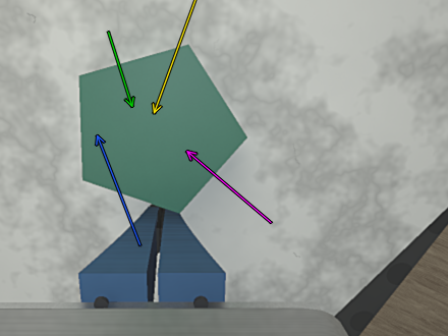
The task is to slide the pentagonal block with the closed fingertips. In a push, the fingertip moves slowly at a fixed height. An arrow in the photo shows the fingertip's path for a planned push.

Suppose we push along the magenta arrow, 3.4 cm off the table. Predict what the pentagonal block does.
It slides along with almost no turn.
